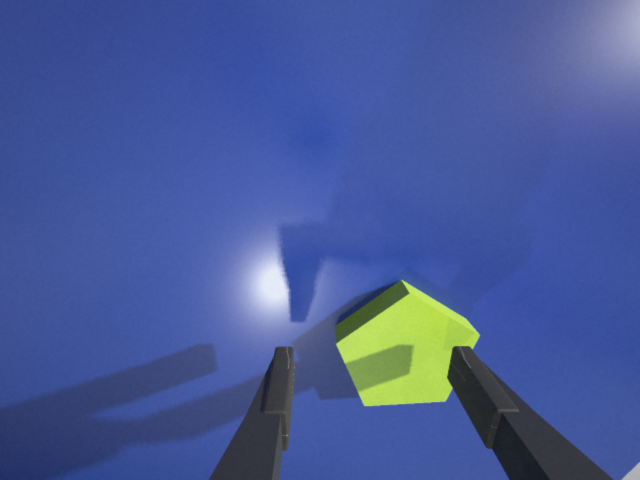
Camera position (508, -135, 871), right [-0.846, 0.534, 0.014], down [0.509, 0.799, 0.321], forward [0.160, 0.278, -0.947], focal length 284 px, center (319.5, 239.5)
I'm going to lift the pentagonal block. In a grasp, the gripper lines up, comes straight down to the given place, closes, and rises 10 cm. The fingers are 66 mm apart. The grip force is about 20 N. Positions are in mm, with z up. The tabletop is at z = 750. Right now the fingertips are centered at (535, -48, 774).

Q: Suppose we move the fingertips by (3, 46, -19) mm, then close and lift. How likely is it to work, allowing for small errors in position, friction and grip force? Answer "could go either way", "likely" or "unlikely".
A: could go either way

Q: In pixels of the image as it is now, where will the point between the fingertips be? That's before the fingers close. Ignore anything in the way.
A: (402, 398)

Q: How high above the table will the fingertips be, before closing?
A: 5 mm

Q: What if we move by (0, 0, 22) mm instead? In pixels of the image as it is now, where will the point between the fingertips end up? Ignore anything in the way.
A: (384, 407)

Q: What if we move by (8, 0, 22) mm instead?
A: (363, 417)

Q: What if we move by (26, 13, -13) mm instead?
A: (333, 384)

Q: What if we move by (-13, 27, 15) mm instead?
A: (440, 421)

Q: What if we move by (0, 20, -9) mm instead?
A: (388, 377)
